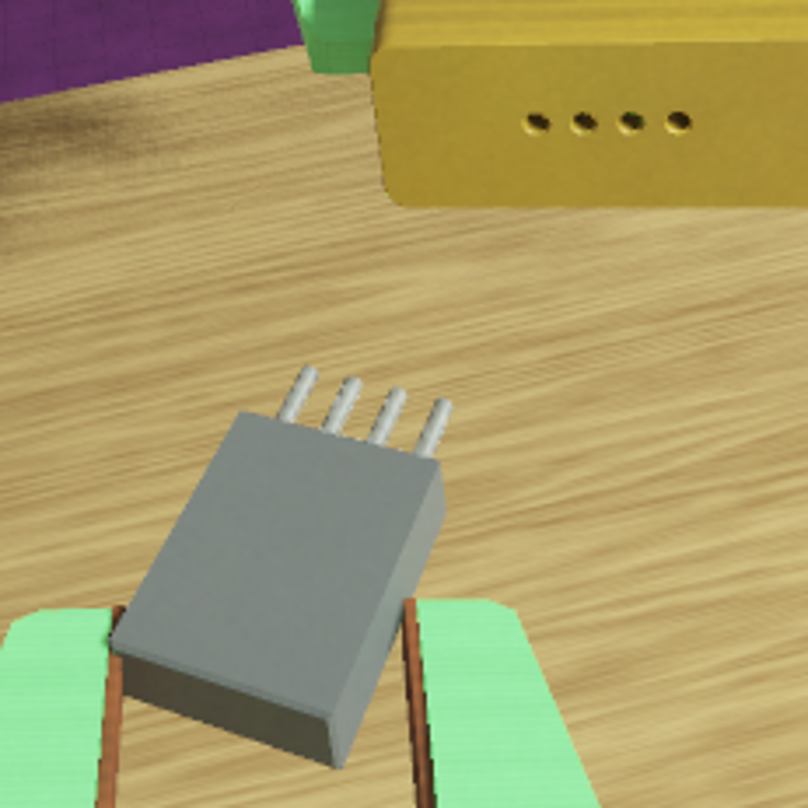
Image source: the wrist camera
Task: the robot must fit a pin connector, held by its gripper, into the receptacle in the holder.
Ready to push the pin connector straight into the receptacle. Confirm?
No. Swing the pin connector's tail end 16° right, pivoting on its leading end. Shift the pin connector 16.1 mm right and 14.7 mm to the near side. Then push it straight in.
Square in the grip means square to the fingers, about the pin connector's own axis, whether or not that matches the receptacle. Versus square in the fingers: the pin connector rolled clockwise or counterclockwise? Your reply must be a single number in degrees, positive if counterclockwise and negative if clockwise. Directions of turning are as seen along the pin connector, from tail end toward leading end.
8
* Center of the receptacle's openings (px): [607, 123]
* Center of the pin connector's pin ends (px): [376, 388]
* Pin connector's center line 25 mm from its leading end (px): [222, 703]
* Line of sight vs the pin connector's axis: 51°
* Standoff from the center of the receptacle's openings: 12.8 mm
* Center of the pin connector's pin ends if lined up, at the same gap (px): [613, 249]
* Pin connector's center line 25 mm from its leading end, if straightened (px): [336, 736]
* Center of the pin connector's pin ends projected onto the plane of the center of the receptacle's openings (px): [391, 257]
